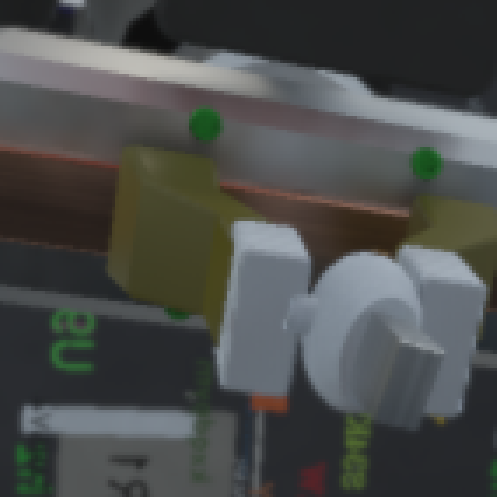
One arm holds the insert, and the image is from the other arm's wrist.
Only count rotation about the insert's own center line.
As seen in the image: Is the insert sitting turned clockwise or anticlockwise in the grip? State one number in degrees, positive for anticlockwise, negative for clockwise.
-9

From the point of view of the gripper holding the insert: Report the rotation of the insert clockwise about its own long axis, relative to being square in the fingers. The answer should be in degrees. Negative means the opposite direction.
-9

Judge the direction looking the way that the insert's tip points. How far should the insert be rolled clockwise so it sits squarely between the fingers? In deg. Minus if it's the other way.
9
